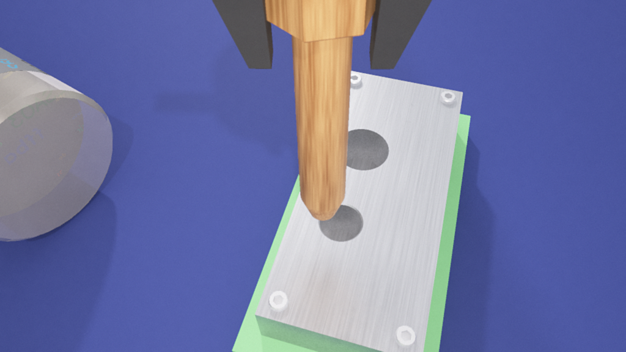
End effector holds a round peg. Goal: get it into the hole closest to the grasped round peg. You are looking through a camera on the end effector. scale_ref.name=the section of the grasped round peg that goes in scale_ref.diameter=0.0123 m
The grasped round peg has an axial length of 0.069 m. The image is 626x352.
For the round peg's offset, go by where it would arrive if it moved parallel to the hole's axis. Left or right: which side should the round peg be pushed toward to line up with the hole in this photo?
right
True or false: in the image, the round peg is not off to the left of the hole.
False
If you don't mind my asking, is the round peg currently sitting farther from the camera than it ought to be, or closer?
closer
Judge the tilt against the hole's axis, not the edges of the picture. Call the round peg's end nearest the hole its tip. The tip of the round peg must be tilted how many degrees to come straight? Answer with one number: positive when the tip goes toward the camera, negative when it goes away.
-7.6°
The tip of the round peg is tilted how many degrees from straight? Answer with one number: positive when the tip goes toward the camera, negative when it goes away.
+7.6°
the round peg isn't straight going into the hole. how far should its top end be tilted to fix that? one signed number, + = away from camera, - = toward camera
-7.6°
